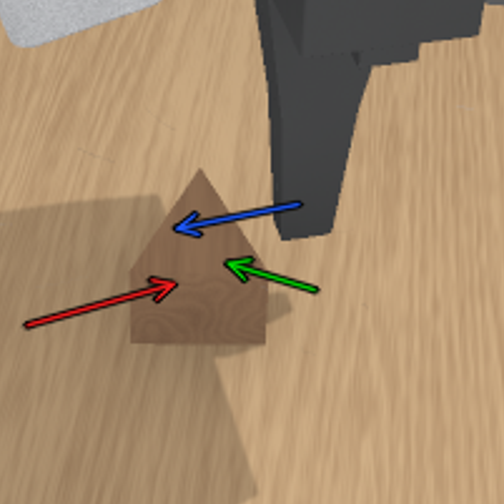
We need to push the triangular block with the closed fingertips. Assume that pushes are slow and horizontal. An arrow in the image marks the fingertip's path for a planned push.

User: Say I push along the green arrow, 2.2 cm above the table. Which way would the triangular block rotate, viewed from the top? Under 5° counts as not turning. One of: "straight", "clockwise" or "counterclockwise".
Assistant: clockwise
